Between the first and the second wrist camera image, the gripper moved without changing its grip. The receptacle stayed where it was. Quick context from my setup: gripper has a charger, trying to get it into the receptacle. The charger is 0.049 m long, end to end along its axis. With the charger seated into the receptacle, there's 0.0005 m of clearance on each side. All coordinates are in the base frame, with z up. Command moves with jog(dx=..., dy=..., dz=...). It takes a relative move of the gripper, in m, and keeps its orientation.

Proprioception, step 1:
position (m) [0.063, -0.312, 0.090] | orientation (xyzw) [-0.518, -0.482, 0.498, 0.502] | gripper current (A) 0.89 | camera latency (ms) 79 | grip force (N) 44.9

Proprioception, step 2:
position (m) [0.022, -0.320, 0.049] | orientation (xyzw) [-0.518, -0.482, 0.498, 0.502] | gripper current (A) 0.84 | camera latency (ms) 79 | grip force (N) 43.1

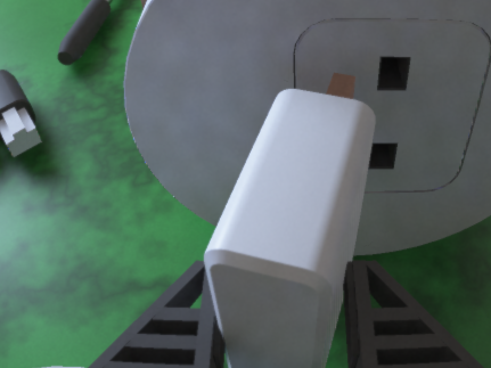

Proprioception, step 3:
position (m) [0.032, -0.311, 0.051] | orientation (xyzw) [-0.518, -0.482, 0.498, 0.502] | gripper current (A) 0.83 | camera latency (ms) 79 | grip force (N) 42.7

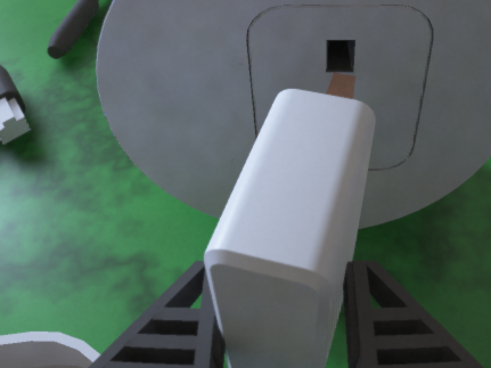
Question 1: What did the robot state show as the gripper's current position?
[0.032, -0.311, 0.051]

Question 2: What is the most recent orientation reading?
[-0.518, -0.482, 0.498, 0.502]

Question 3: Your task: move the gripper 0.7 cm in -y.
jog(dx=0.000, dy=-0.007, dz=0.000)

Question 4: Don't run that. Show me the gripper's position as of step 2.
[0.022, -0.320, 0.049]
